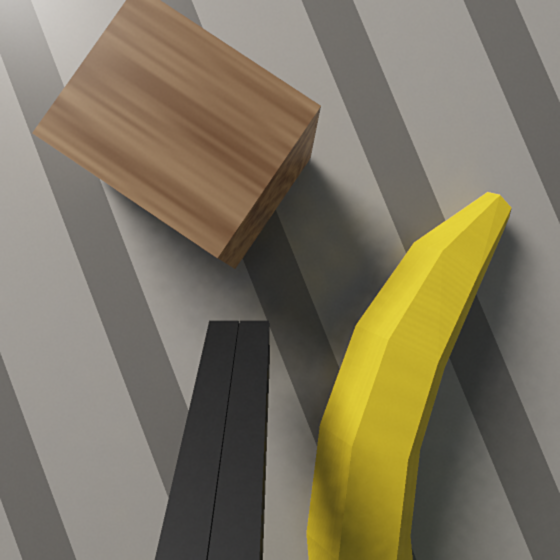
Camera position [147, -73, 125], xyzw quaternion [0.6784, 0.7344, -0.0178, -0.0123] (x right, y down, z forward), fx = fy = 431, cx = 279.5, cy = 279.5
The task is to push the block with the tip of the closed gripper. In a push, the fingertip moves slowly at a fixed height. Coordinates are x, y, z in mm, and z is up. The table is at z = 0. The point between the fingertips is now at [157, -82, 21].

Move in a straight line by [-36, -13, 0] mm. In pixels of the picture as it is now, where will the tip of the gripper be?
[199, 183]

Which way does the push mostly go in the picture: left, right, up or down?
up

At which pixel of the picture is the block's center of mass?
[193, 147]

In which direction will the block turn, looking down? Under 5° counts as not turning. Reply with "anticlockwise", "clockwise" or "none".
none
